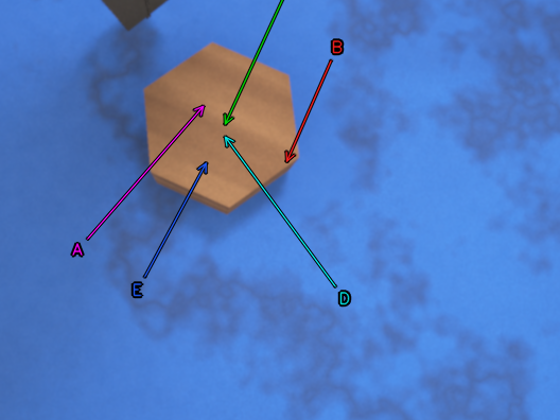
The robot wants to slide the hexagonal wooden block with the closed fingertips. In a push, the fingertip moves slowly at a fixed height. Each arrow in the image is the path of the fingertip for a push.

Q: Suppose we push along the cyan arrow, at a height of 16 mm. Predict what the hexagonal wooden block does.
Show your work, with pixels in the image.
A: The push goes from (335, 286) to (225, 137).
In the image, it goes mostly up.
The center of mass is at (219, 131).
The push's line passes through the center of mass.
Pushing up, through the center of mass, slides it with almost no turn.
Answer: It slides along with almost no turn.
